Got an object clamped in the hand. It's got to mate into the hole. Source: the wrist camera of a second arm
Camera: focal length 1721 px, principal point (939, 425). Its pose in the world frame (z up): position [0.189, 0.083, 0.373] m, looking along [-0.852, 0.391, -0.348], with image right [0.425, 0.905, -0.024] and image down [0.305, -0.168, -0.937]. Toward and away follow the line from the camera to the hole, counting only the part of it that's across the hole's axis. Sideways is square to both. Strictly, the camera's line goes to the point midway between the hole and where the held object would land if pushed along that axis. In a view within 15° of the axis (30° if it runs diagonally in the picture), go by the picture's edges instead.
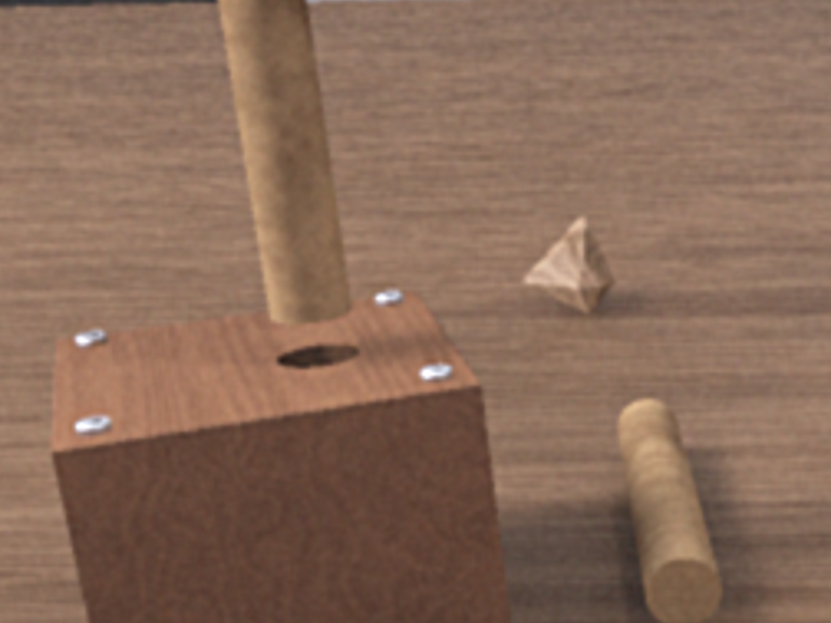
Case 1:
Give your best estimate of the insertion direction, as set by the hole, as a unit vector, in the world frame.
[0.00, 0.00, -1.00]
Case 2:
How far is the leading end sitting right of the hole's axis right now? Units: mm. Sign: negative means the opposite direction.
0.0
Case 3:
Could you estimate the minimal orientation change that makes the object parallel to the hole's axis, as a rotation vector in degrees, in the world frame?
[0, 0, 0]
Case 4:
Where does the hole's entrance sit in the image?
(318, 355)
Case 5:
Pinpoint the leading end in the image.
(311, 312)
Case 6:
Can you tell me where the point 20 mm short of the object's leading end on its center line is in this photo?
(292, 185)
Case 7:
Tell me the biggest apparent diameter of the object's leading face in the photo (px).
82
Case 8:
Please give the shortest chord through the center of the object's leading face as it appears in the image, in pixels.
20
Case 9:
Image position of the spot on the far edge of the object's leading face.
(310, 302)
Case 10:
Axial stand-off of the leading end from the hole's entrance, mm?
7.0 mm
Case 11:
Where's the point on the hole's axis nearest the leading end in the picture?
(311, 312)
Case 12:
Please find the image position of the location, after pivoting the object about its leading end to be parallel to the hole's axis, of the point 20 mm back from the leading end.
(291, 185)
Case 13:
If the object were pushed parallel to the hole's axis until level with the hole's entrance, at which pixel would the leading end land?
(318, 355)
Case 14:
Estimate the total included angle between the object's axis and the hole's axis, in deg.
0.3
